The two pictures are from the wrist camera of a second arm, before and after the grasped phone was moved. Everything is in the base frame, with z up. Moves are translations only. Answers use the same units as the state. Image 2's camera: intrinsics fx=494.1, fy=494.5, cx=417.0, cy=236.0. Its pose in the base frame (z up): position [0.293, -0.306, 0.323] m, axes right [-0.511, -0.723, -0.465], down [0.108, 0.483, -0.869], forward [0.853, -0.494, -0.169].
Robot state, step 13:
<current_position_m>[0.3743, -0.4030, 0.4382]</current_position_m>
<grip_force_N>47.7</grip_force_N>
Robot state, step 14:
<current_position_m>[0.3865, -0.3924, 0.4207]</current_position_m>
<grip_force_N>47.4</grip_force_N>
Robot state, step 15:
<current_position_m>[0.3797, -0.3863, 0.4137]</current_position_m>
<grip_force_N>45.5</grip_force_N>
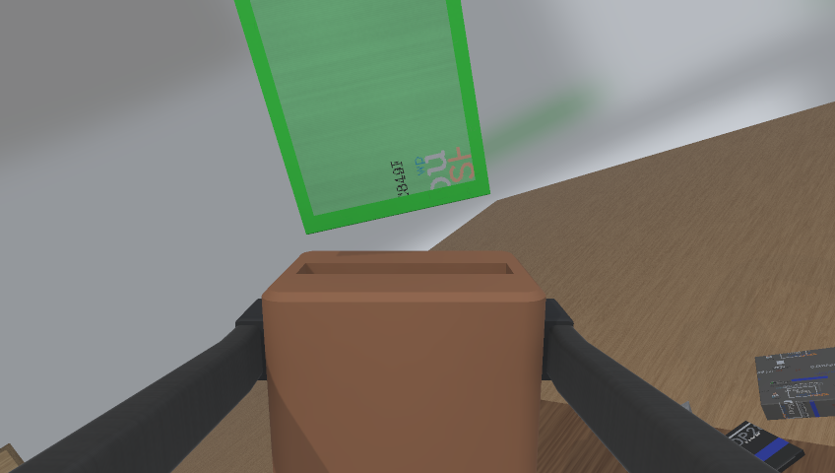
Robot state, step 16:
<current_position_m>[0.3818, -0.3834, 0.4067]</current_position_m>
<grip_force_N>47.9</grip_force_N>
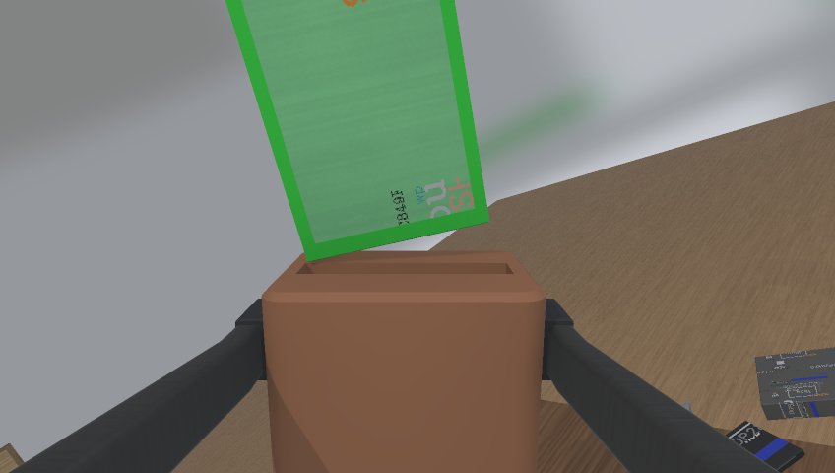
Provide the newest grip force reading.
47.9 N
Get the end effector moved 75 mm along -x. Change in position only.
[-0.0750, 0.0000, 0.0000]
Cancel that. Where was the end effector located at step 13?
[0.3743, -0.4030, 0.4382]
